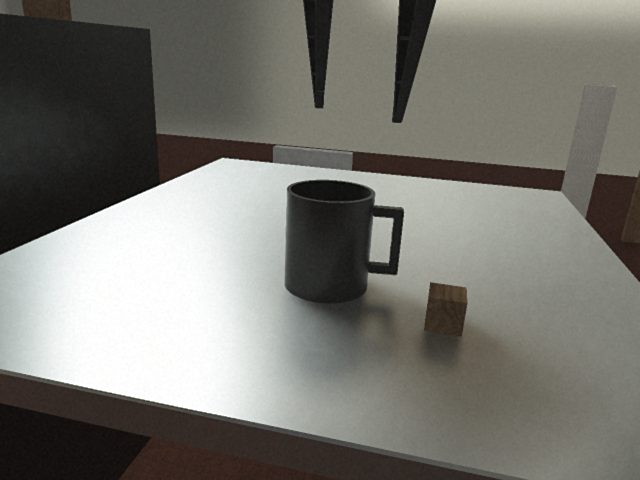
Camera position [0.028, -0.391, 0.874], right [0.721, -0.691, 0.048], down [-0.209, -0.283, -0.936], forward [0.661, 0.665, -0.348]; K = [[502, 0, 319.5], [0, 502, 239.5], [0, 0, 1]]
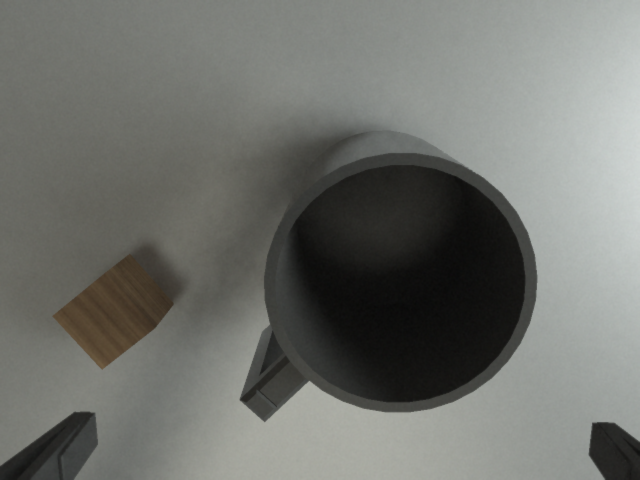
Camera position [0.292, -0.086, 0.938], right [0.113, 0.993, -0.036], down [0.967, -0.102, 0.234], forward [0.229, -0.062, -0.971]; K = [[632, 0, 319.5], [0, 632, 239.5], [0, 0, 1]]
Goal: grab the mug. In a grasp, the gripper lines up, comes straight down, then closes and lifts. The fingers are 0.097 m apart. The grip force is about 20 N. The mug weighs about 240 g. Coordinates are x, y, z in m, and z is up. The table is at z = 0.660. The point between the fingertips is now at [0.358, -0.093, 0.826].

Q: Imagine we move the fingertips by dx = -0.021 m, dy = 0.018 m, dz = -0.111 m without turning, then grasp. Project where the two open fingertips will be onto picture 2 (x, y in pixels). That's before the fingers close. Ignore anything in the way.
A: [250, 209] and [522, 212]

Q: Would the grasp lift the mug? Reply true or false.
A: true
